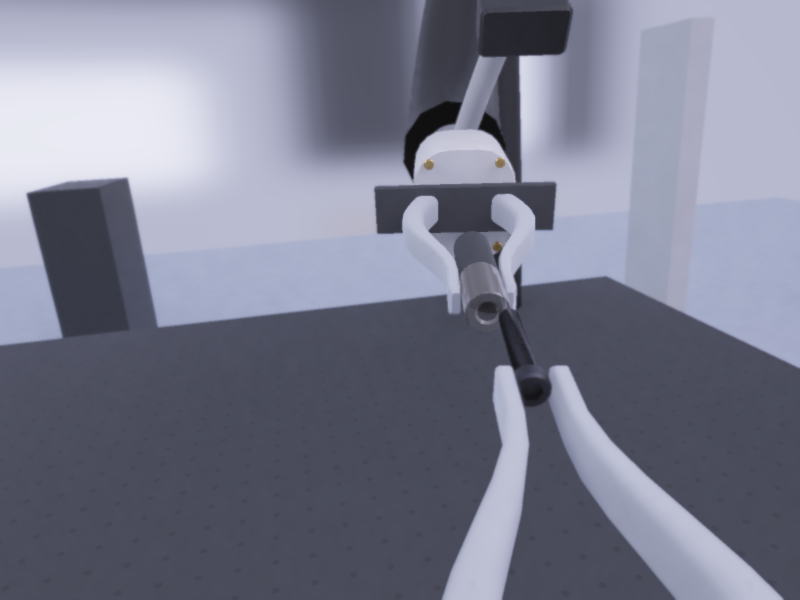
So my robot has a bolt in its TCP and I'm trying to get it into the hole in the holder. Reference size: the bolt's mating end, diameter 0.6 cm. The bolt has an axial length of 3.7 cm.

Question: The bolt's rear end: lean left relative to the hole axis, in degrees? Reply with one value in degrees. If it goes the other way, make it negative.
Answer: 0

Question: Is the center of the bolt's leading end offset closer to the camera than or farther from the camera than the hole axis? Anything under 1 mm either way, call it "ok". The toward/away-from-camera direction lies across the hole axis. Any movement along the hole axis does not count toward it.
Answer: closer

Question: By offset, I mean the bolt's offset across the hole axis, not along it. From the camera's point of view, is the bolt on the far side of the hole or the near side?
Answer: The near side

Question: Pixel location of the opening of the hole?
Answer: (487, 312)

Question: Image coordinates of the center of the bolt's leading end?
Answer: (508, 316)

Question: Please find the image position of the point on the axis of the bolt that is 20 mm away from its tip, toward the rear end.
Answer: (520, 353)

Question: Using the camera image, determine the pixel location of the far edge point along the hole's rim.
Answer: (490, 321)

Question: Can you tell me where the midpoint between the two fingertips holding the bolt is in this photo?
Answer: (529, 380)

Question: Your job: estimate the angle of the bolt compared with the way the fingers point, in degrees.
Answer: 0

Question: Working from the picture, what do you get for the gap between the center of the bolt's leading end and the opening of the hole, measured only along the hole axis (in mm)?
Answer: 11.1

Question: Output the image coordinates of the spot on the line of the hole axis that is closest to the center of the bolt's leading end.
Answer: (492, 330)

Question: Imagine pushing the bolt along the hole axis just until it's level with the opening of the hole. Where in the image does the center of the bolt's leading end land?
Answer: (502, 299)
